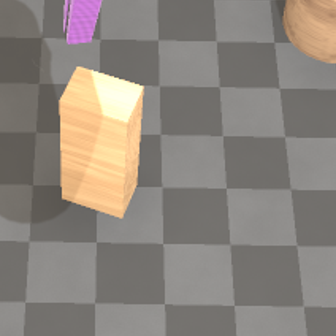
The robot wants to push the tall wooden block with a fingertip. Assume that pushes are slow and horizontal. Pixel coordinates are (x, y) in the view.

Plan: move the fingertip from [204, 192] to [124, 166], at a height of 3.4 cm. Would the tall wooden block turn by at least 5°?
No
